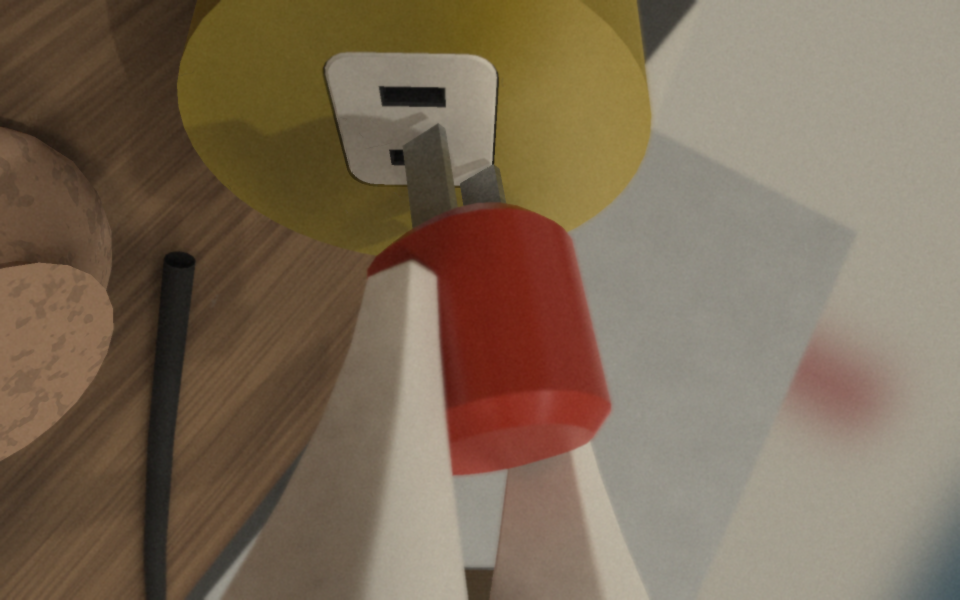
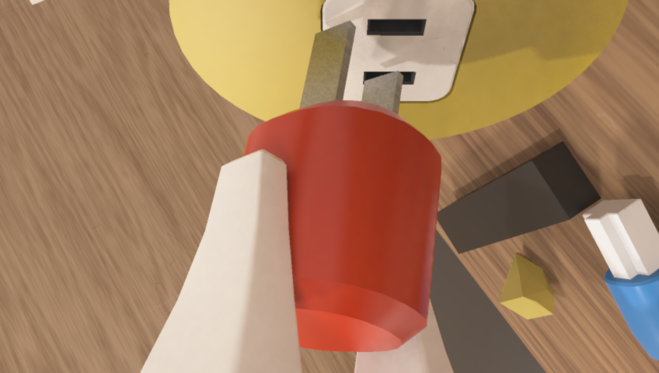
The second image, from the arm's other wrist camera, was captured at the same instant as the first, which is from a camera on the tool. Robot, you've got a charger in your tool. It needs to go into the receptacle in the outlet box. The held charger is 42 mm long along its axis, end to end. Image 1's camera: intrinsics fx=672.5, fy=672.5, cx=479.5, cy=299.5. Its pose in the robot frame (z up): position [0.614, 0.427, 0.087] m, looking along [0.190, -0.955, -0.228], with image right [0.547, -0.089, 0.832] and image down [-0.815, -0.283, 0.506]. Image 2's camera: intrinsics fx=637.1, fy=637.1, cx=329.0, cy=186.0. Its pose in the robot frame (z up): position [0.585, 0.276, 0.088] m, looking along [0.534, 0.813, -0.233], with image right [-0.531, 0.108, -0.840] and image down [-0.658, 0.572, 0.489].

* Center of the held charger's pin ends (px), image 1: (452, 155)
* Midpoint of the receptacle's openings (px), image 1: (416, 129)
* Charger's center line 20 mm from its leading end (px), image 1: (472, 280)
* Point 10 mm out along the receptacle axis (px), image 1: (412, 189)
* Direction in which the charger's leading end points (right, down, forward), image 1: [-0.14, -0.89, 0.43]
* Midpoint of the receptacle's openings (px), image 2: (392, 54)
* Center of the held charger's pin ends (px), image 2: (360, 53)
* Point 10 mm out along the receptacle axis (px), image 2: (394, 108)
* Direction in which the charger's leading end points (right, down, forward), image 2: [0.16, -0.89, 0.43]
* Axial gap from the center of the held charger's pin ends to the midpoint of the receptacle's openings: 2.1 mm
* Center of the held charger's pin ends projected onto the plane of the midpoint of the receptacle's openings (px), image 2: (360, 42)
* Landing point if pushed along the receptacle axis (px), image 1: (453, 143)
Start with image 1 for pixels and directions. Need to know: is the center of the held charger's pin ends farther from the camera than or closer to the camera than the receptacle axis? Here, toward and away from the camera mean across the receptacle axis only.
Farther
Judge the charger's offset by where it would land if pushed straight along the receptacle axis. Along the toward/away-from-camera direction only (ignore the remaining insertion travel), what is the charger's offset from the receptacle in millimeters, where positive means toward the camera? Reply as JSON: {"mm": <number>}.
{"mm": -2.6}
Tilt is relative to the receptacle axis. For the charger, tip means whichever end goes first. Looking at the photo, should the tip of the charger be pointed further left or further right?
It should be pointed further right.
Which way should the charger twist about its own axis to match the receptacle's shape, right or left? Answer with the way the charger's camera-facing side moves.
Right
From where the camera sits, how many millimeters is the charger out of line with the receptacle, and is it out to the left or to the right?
5.2 mm, to the right
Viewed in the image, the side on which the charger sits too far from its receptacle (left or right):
Right
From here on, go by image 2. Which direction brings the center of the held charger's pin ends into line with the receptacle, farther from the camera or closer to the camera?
Farther
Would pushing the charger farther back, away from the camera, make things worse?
No
